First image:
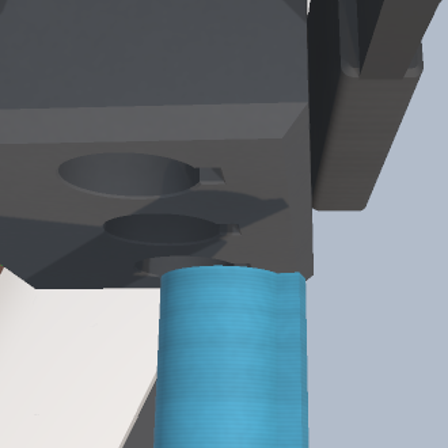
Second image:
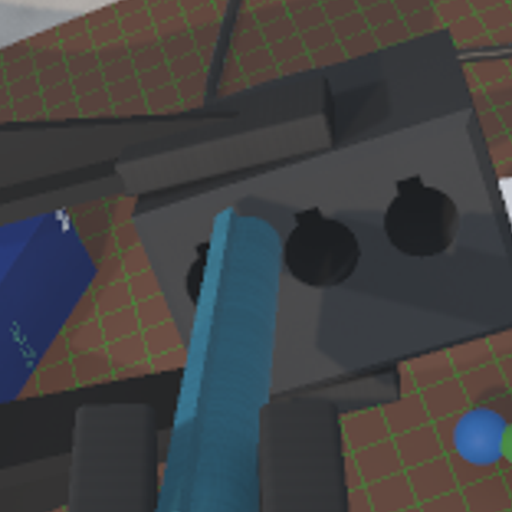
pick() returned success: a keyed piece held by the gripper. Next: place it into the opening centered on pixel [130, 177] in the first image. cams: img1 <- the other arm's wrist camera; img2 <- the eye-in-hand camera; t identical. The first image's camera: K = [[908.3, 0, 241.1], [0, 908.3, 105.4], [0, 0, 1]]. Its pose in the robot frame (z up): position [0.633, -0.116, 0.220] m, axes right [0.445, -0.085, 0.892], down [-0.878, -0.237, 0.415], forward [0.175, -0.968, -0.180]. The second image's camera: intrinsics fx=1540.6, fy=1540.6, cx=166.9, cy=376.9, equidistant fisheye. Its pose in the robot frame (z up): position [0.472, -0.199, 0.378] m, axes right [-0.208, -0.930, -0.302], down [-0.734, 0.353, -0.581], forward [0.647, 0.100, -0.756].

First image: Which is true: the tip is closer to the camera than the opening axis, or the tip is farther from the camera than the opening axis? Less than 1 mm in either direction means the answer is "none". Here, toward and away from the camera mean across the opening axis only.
farther
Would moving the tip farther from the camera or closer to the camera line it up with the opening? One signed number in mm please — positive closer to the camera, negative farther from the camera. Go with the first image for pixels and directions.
6
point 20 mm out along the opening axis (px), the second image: (213, 338)
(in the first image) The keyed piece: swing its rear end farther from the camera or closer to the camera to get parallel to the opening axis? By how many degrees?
0°
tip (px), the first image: (222, 279)
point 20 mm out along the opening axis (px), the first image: (114, 438)
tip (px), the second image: (247, 248)
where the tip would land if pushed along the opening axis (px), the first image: (224, 201)
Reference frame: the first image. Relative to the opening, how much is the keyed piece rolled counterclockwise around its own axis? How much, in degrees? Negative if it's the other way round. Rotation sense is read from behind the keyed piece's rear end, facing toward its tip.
10
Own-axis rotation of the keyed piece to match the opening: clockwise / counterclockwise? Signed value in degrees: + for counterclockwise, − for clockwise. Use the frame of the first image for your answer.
-10
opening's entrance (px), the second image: (223, 284)
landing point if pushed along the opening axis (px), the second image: (249, 231)
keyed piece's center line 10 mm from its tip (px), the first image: (220, 402)
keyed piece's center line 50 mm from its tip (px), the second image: (225, 400)
